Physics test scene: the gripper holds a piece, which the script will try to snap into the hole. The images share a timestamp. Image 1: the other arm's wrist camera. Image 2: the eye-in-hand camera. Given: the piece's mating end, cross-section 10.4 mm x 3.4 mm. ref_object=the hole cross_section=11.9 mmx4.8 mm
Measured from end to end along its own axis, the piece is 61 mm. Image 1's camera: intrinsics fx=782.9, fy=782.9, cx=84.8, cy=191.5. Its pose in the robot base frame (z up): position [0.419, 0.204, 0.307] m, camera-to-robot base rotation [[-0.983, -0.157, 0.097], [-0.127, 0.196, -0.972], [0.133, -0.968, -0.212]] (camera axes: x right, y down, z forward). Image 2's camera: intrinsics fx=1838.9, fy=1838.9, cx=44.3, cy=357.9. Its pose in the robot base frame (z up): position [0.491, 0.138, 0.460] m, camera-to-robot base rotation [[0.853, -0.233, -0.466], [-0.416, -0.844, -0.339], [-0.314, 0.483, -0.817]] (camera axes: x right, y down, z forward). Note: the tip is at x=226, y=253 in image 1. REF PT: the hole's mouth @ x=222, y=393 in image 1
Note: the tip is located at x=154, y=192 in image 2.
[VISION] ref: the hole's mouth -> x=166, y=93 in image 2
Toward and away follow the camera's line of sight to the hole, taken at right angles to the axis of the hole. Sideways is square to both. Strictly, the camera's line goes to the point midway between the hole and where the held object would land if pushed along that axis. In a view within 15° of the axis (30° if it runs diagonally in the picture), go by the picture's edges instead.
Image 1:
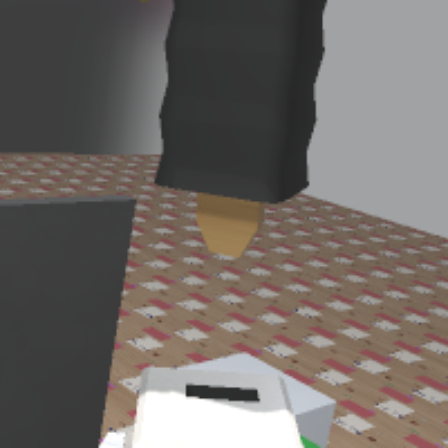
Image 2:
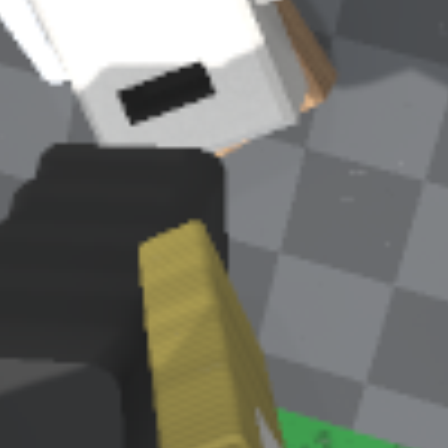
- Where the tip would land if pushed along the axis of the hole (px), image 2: x=183, y=127
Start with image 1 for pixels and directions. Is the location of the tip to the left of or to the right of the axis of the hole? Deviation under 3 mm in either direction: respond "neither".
neither
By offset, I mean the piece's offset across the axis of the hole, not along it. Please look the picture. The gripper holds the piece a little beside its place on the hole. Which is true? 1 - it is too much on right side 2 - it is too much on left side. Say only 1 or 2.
2
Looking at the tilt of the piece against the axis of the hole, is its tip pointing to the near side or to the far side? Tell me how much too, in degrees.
0°
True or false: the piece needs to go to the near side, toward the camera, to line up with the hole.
True
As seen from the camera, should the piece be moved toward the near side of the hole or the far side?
near
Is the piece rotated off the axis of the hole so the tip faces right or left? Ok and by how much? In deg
2° left
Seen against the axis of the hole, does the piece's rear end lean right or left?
Right
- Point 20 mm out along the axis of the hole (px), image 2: x=139, y=148
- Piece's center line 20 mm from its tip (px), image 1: x=237, y=134
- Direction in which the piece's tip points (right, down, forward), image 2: [0.25, -0.45, 0.86]
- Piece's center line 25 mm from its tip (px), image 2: x=106, y=283
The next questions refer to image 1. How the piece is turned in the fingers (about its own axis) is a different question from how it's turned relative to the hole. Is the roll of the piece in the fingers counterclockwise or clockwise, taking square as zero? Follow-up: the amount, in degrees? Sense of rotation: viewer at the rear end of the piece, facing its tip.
23° clockwise
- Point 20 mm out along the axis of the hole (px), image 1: x=228, y=277
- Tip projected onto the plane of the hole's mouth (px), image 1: x=219, y=379
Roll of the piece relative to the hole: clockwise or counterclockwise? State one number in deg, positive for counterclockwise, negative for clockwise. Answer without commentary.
-22
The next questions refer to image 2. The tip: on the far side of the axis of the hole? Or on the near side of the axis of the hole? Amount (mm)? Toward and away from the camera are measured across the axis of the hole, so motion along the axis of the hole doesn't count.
3.2 mm to the far side
